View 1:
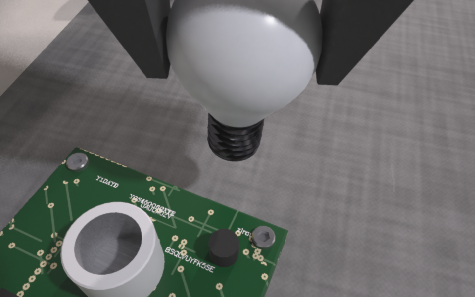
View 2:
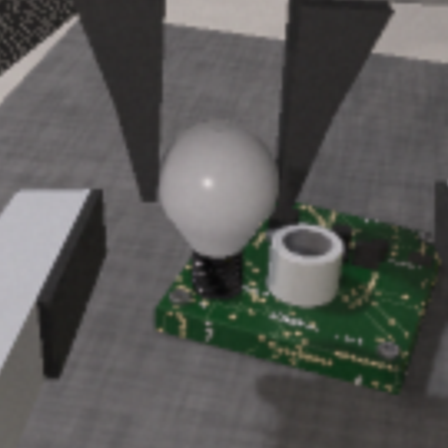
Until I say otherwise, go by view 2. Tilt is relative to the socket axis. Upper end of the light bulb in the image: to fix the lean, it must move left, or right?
right

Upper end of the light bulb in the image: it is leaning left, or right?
left

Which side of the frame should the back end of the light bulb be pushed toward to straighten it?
Right

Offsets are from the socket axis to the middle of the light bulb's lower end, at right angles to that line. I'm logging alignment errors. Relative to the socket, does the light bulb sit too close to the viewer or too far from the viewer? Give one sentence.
It sits too close to the viewer.

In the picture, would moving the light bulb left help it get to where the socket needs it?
No
